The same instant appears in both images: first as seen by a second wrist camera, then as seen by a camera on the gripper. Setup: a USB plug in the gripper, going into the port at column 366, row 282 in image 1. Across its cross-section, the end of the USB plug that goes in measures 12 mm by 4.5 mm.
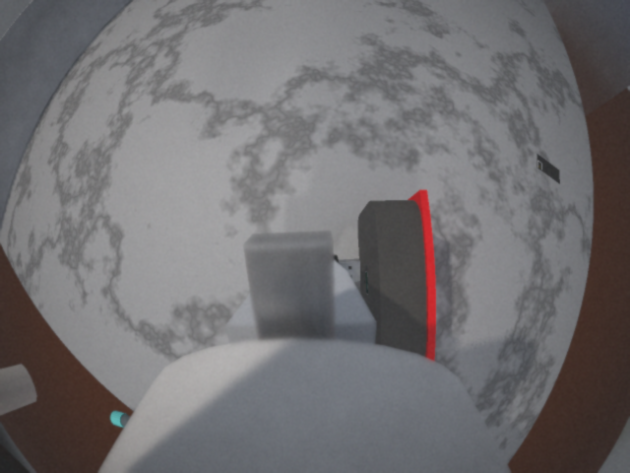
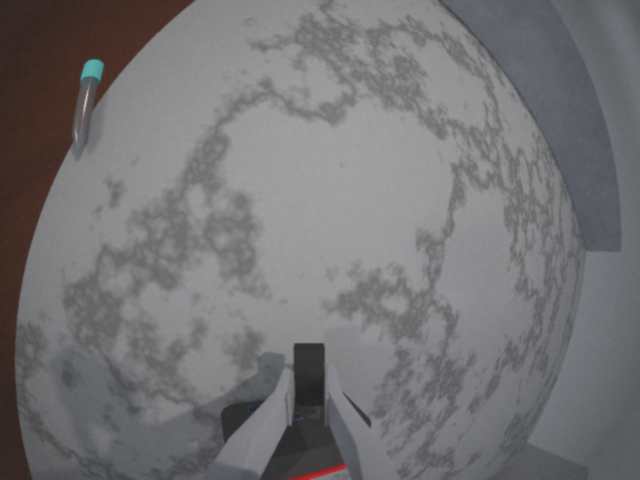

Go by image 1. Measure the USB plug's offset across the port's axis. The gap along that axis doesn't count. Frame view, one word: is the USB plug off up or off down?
up

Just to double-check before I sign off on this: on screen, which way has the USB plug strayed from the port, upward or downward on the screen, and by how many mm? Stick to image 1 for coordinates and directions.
Upward, 7 mm

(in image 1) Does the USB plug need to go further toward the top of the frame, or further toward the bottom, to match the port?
Further toward the bottom

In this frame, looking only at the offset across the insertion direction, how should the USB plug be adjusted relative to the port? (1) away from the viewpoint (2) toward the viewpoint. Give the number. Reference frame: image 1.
1

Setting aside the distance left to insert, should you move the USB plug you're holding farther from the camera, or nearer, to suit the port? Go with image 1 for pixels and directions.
Farther
